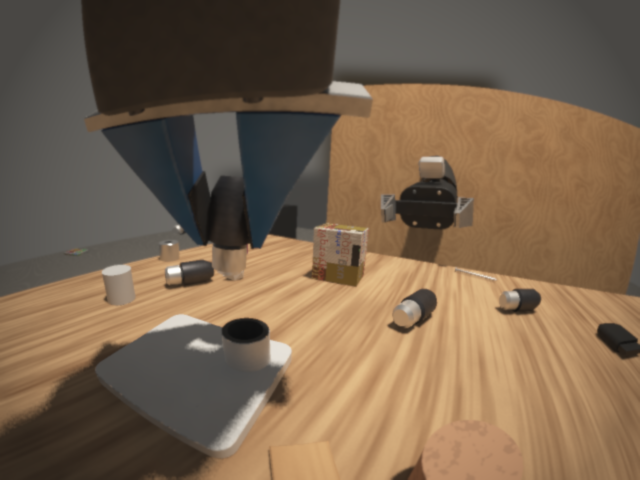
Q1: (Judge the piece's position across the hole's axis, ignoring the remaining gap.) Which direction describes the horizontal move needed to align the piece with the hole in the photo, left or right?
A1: Right

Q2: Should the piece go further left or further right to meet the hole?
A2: right

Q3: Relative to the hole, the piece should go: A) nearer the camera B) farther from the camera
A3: A

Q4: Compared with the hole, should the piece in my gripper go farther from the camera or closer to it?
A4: It should go closer to the camera.

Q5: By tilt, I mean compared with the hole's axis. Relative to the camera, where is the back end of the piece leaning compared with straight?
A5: Toward the camera

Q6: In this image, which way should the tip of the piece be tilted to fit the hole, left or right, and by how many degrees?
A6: Right, 4 degrees

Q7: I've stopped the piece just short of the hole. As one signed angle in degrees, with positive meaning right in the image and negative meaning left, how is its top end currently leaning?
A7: 4°
